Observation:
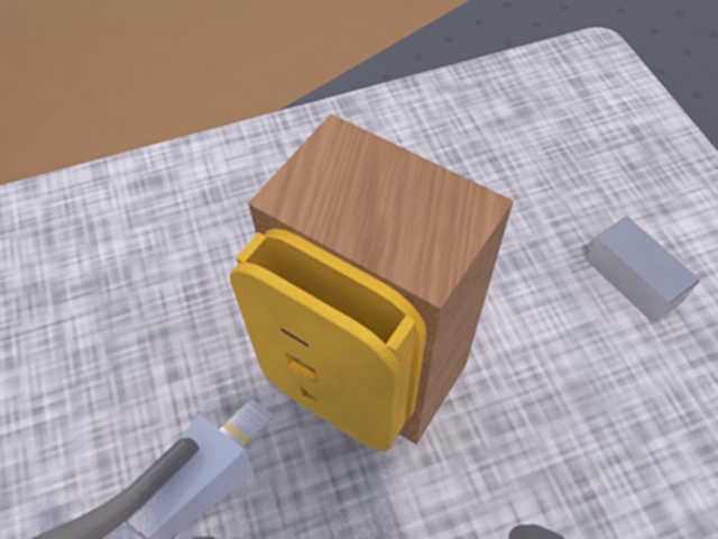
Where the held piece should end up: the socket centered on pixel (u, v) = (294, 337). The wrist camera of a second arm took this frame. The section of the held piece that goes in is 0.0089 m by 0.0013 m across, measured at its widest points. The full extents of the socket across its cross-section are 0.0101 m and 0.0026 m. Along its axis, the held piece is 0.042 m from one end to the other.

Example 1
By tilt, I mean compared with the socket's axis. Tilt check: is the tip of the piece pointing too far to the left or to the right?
right

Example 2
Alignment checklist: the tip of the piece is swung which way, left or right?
right

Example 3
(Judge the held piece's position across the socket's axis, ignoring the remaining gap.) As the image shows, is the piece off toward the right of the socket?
Yes

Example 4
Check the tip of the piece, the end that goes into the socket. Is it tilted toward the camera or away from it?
Away from it

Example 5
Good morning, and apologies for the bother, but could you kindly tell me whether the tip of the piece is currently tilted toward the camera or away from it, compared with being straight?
Away

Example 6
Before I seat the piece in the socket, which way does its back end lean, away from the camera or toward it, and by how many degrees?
Toward the camera, by 5.7 degrees.

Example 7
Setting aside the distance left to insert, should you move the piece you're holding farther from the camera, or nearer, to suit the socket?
Farther

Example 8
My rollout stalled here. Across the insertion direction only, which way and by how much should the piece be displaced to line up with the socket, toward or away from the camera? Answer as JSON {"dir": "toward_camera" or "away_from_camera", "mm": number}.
{"dir": "away_from_camera", "mm": 9.3}
